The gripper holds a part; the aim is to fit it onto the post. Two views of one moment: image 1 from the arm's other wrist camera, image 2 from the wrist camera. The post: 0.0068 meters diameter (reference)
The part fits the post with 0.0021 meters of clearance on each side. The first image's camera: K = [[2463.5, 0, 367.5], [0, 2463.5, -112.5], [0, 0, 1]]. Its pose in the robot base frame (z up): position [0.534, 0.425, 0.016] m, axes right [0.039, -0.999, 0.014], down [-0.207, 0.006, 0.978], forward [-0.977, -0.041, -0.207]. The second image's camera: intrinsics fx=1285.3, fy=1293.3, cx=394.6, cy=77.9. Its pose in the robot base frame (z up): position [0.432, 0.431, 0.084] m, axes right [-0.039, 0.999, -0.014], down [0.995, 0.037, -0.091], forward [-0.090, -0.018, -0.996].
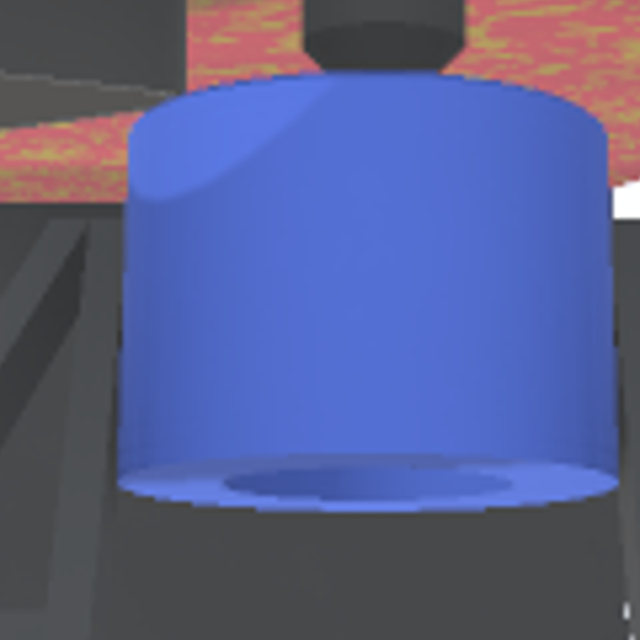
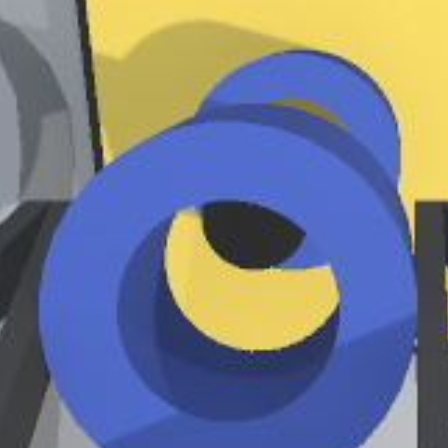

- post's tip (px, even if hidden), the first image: [383, 81]
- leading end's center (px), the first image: [368, 133]
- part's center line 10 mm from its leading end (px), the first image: [367, 386]
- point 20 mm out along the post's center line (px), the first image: [384, 588]
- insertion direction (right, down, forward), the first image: [0.00, -0.94, 0.34]
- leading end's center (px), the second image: [257, 259]
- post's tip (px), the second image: [251, 220]
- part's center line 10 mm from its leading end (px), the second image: [237, 295]
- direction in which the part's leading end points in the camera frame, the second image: [0.00, -0.05, 1.00]
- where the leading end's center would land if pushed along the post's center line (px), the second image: [261, 251]
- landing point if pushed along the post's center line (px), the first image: [368, 69]

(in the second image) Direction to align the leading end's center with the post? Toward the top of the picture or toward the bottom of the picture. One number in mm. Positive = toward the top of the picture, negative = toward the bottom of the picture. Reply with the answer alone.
+1.9

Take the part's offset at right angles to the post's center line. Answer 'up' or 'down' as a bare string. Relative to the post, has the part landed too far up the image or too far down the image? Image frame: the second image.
down
